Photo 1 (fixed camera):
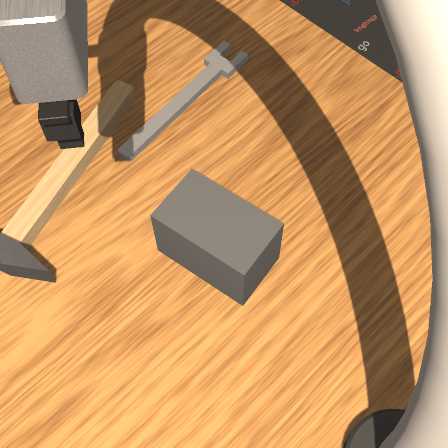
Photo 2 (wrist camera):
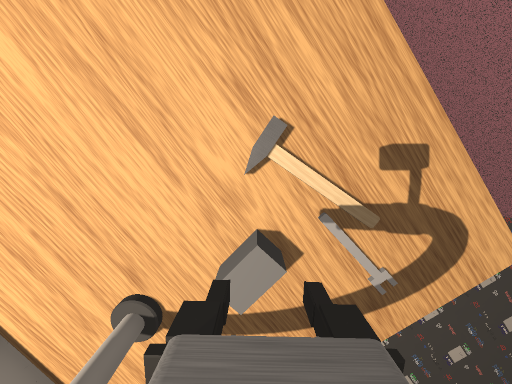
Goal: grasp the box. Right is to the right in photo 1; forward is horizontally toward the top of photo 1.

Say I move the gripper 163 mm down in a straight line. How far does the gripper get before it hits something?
All the way
